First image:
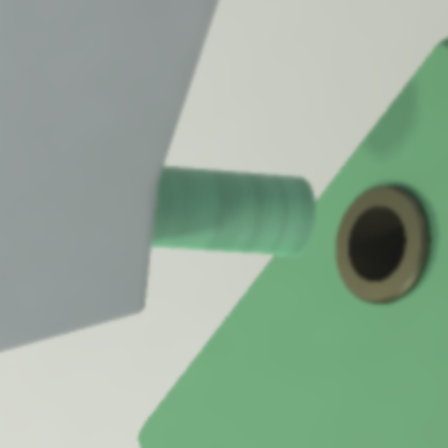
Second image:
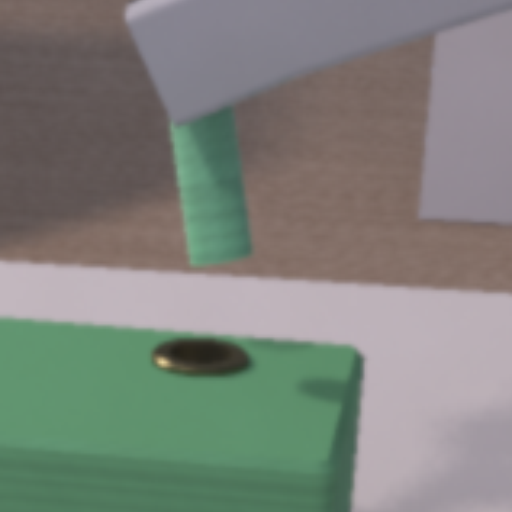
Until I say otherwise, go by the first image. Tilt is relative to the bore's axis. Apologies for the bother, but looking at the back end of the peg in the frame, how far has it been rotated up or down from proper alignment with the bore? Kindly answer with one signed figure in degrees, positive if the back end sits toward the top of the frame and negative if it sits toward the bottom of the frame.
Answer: -5°
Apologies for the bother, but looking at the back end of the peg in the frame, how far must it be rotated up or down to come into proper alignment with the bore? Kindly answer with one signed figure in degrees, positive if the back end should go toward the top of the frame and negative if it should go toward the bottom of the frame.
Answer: +5°
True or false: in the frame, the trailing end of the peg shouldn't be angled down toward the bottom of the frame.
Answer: True
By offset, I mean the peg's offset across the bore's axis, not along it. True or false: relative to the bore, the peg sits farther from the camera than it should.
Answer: False
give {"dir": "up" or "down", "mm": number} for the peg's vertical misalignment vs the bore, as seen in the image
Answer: {"dir": "up", "mm": 1.7}
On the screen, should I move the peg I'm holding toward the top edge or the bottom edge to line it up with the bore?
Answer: bottom
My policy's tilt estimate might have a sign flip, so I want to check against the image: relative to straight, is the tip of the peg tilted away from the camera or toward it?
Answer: The tip is tilted toward the camera.
